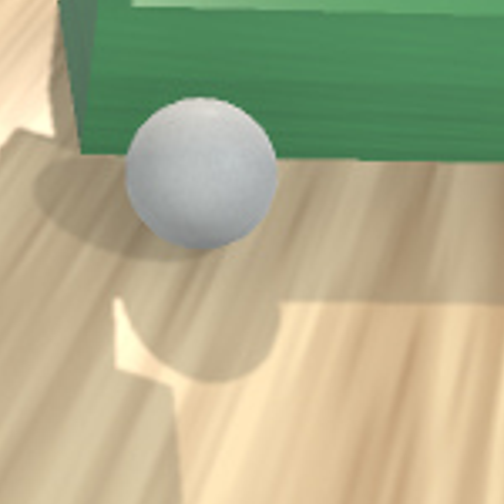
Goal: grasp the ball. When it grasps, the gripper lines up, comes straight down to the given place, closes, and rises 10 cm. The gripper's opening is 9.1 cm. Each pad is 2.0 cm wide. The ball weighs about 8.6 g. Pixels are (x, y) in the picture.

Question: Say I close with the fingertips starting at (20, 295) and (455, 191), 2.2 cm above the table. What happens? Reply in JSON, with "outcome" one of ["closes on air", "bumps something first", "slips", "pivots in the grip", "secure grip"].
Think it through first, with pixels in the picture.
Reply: Way in: clear.
Between the pads: nothing. They close 0.5 cm to the side of it.
Answer: {"outcome": "closes on air"}
